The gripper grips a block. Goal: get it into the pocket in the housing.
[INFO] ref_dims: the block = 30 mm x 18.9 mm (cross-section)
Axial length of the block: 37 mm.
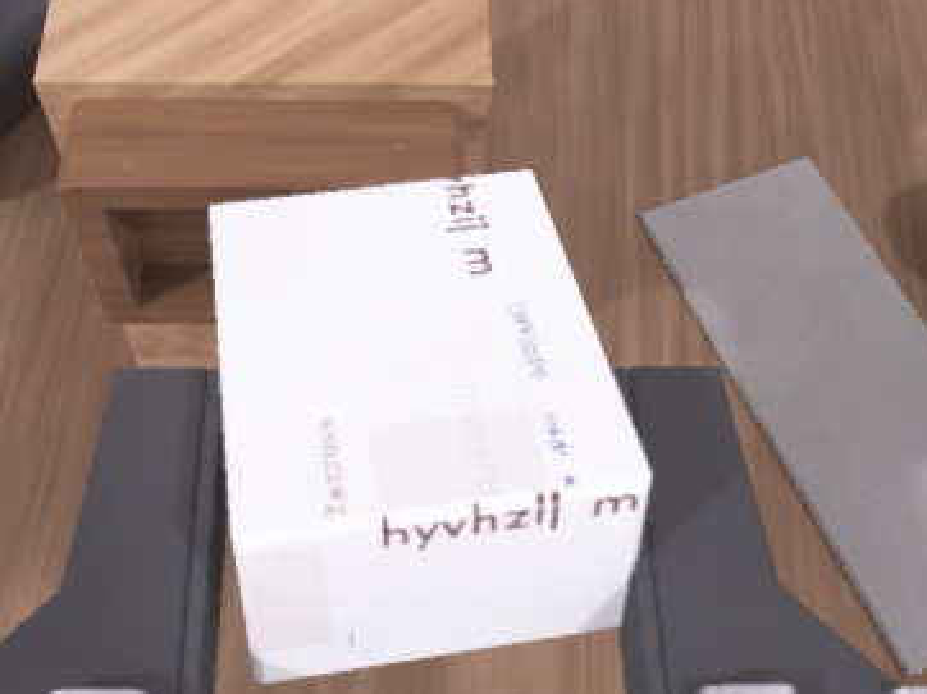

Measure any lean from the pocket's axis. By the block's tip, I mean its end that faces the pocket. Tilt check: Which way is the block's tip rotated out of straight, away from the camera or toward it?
The tip is rotated 18° away from the camera.
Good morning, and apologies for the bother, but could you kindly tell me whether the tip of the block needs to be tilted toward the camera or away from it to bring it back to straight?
Toward
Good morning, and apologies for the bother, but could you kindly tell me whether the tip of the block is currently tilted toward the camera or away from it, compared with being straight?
Away
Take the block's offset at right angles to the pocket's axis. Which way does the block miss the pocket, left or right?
right
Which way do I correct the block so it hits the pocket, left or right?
left
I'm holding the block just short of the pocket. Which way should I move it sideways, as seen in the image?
Left.
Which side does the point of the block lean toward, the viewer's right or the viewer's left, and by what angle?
The viewer's left, 8°
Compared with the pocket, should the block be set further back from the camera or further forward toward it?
Further back
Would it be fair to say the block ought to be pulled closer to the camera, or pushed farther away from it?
pushed
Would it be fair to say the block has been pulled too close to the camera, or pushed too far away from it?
pulled
